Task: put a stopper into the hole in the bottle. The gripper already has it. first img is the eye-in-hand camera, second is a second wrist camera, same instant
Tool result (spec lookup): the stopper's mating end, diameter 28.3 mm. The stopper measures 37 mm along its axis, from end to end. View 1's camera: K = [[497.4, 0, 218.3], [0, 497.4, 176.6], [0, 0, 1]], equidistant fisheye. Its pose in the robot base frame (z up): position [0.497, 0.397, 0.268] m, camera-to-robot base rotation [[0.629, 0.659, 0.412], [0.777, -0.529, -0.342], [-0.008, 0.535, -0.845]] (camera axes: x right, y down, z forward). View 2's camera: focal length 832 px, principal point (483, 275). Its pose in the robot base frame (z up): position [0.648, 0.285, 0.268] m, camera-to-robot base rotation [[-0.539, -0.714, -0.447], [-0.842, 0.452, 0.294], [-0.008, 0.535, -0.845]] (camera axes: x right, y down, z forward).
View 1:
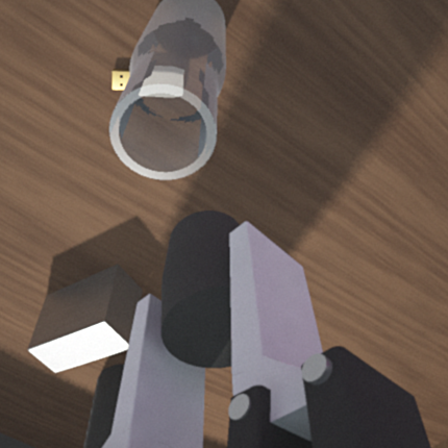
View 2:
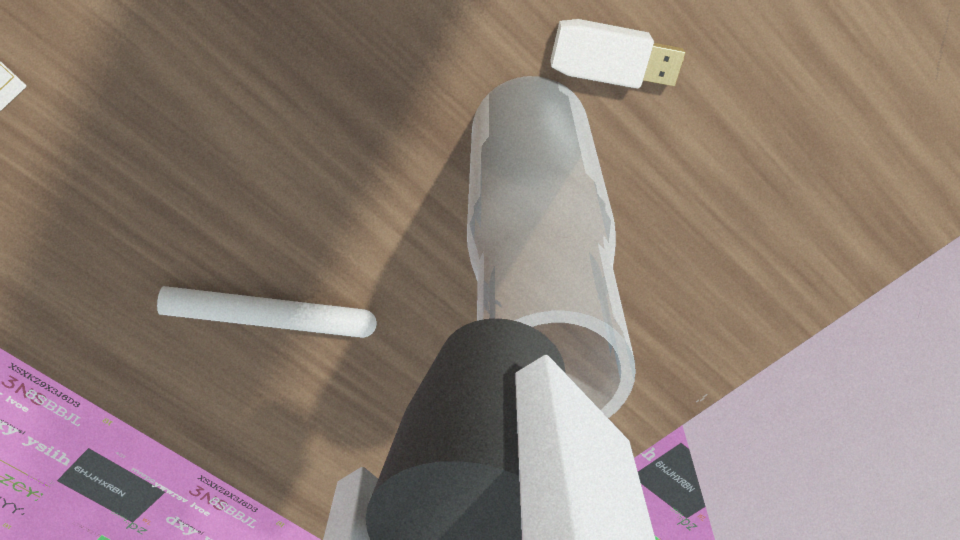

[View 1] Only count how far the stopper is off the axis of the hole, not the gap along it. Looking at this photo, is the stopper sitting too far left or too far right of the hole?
It's sitting too far right.
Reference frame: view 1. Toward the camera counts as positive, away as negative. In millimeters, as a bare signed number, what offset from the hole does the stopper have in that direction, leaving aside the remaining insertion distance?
-20
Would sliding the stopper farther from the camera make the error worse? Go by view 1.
Yes
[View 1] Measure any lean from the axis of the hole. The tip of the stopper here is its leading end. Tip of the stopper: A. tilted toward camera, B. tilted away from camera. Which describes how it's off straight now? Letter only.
B
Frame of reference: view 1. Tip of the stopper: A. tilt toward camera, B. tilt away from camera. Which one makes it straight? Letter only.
A
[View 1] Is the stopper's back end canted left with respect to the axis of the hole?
no
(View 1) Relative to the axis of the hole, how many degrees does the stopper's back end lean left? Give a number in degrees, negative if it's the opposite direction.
-7
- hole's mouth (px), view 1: (162, 134)
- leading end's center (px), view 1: (206, 241)
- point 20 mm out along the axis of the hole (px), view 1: (155, 166)
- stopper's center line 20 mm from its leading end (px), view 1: (214, 285)
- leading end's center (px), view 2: (501, 369)
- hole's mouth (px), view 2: (555, 376)
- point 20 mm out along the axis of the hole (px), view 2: (561, 440)
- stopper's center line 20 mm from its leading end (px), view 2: (485, 451)
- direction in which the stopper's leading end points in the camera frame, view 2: [0.14, -0.55, 0.82]
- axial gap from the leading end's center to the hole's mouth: 27 mm
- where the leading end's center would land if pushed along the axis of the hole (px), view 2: (500, 285)
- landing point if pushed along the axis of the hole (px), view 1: (208, 191)
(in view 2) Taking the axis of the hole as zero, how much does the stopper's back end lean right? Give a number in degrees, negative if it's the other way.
-8
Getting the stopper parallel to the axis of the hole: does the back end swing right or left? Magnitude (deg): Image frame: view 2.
right, 8°
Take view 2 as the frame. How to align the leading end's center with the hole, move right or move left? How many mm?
right, 10 mm
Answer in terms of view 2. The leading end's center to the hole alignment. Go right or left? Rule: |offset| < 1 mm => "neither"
right
